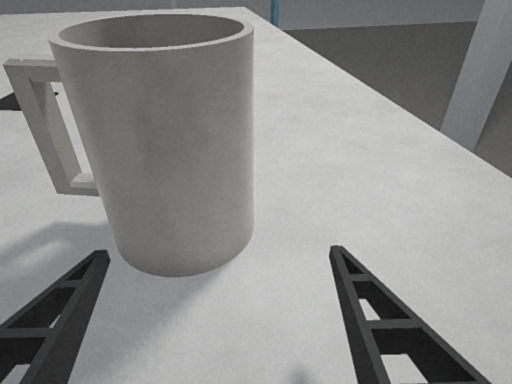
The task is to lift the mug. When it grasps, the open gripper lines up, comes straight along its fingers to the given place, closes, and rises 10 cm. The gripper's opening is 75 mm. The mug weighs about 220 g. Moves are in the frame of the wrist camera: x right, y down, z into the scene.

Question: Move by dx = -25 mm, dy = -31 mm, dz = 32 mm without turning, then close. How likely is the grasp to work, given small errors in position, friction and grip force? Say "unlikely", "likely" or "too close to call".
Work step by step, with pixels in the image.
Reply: Open fingertips: (84, 169) and (257, 167)
Their height above the table: 45 mm
Way in: clear.
The fingers overlap it by 22 mm from their tips.
Width at the pads: 66 mm
Once gripped, the pads press on it about 20° from head-on.
Weight: about 220 g
Center of mass: (163, 154)
The pads can hold that.
Answer: likely
